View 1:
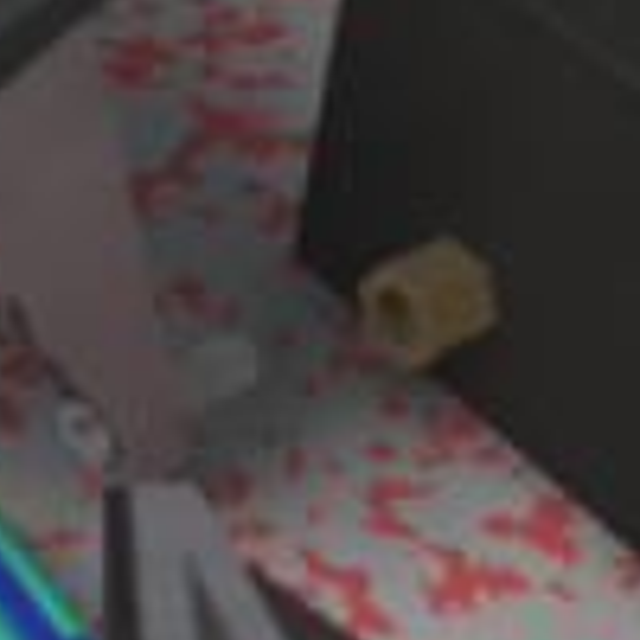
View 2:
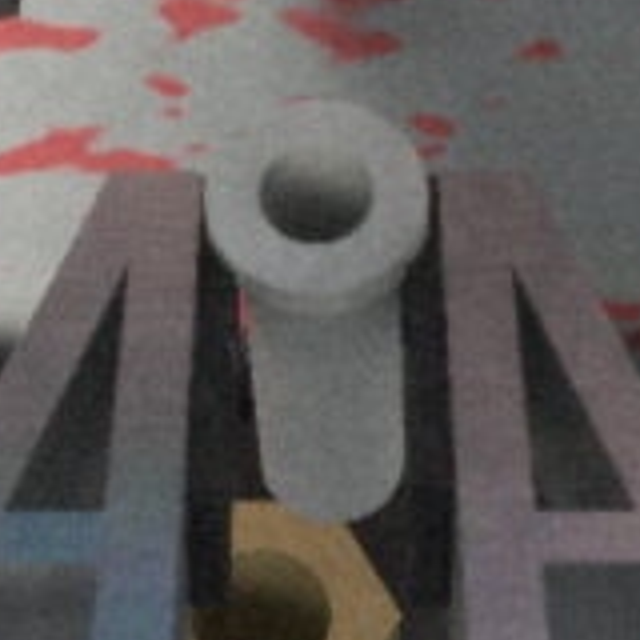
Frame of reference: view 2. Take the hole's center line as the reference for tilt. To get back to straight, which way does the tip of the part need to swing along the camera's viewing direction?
Away from the camera
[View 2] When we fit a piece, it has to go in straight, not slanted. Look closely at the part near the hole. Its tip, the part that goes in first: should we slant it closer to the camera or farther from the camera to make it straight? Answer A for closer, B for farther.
B
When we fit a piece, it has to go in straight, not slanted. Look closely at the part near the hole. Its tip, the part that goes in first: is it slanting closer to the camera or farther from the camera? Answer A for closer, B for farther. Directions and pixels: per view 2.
A
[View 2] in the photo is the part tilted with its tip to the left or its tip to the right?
right
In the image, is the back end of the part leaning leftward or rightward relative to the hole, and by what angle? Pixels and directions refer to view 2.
Leftward, 2°
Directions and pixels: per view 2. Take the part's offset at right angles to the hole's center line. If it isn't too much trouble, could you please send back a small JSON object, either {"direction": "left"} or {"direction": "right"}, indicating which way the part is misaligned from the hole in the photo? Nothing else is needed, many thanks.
{"direction": "right"}
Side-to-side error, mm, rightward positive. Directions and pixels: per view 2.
4.1 mm
